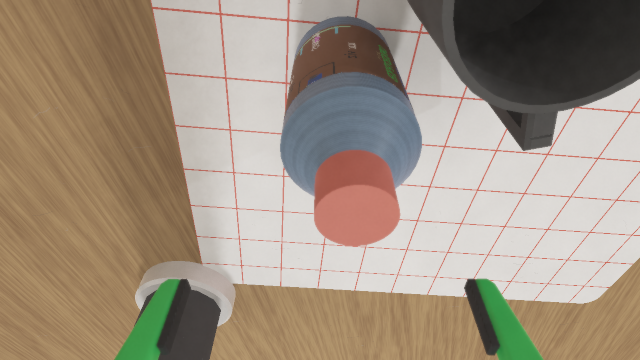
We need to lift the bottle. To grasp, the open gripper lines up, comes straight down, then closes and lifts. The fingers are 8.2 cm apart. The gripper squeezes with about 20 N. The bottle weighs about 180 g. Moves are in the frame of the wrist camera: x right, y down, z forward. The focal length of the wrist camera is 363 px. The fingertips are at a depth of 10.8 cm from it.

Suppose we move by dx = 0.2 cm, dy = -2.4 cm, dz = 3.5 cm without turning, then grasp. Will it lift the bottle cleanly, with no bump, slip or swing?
No.

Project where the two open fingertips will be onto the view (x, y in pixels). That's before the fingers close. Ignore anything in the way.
(225, 196) and (434, 195)

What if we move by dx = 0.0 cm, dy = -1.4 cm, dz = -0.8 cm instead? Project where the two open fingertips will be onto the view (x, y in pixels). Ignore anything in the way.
(179, 239) and (477, 238)

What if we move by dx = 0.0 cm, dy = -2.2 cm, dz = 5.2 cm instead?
(231, 199) and (416, 198)

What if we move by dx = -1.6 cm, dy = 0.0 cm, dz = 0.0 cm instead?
(137, 282) and (411, 282)

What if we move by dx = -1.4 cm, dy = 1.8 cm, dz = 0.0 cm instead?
(144, 342) and (419, 343)

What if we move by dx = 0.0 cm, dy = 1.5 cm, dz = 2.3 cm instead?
(213, 304) and (439, 304)

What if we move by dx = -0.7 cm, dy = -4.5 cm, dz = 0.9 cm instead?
(177, 137) and (430, 135)
